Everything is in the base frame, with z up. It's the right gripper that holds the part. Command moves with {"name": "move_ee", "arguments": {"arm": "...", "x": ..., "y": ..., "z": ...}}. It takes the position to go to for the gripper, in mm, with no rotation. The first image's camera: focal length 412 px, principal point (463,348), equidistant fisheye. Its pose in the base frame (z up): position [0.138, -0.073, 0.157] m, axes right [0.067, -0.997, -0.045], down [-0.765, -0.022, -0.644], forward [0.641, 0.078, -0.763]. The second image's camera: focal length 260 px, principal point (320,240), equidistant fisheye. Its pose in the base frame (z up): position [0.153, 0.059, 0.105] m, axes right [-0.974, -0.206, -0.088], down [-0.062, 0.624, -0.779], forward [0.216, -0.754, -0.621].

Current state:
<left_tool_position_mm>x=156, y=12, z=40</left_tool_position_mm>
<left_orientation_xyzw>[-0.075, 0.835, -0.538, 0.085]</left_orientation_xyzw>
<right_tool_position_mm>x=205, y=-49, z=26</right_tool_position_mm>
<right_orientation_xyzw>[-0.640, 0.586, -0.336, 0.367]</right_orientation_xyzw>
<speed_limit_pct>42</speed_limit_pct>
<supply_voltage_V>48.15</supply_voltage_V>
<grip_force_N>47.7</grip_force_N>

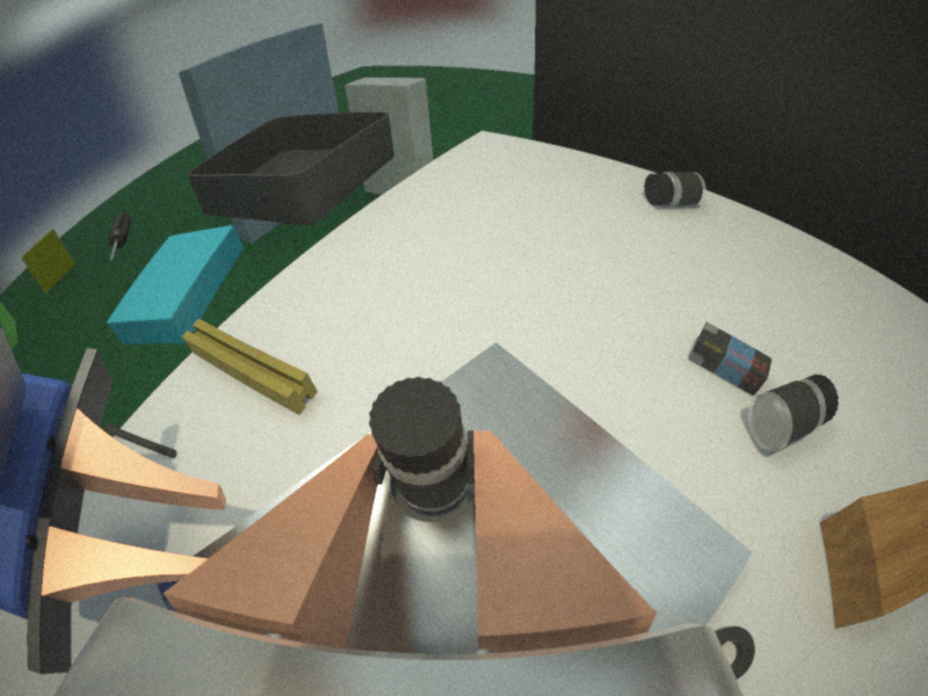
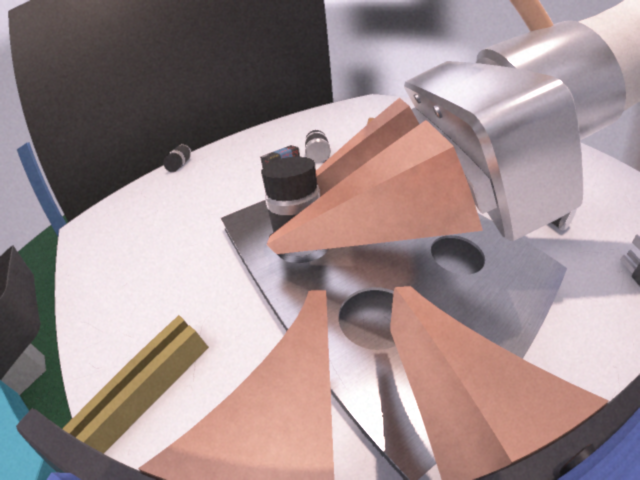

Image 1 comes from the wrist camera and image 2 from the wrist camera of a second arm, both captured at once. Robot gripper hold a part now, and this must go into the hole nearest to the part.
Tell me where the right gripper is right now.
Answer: x=205, y=-49, z=26
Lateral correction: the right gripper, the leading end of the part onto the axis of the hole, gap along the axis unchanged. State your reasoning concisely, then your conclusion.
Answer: Now at x=205, y=-49, z=26
Move by x=-1, y=0, z=0
x: 205 - 1 = 204
y: -49 + 0 = -49
z: 26 + 0 = 26
Answer: {"name": "move_ee", "arguments": {"arm": "right", "x": 204, "y": -49, "z": 26}}
